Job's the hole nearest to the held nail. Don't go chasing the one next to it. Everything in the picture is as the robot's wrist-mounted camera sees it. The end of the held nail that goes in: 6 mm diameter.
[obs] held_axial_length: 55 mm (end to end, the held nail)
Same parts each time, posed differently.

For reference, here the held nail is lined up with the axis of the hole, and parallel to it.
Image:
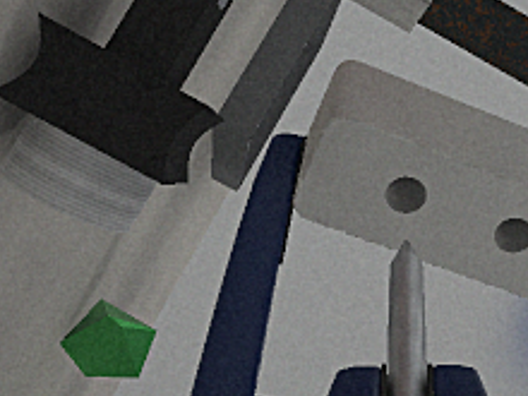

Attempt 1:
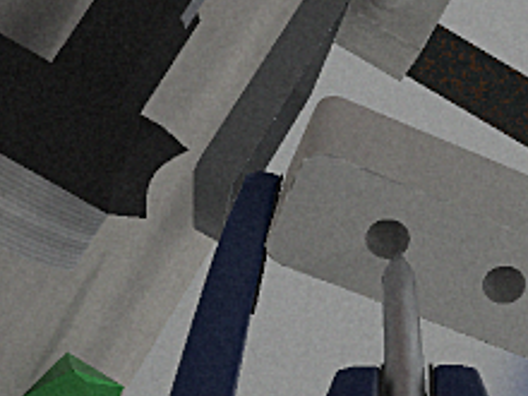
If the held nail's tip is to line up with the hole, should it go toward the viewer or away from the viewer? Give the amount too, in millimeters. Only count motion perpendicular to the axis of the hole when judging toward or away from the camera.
1.3 mm toward
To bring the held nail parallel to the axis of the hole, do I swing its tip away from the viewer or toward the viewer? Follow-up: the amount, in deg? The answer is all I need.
0.2° away
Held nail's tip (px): [397, 252]
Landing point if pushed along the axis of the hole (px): [397, 245]
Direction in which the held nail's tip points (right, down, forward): [-0.06, -0.33, 0.94]
